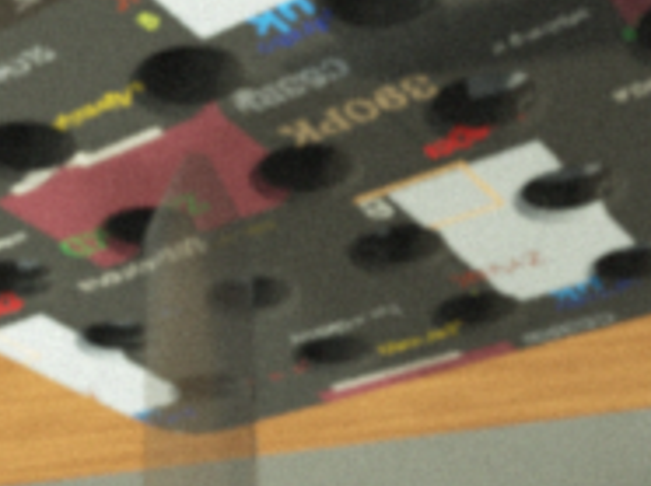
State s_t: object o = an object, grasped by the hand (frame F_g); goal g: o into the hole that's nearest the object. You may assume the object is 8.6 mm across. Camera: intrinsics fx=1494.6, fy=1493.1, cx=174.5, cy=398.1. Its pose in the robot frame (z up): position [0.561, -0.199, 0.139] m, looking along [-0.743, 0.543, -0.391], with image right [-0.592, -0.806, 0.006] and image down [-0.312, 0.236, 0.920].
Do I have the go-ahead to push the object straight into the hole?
Yes. It's lined up and straight, so slide it straight in.

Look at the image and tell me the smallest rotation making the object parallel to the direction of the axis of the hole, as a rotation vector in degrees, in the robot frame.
[0, 0, 0]

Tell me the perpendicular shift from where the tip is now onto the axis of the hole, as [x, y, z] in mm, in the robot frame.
[0.1, 0.2, 0.0]
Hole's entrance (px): (192, 83)
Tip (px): (196, 158)
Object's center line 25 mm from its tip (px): (200, 437)
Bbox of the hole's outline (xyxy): [138, 51, 245, 114]
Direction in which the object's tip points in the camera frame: [-0.01, -0.92, 0.39]
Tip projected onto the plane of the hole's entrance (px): (195, 83)
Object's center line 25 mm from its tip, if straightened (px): (200, 436)
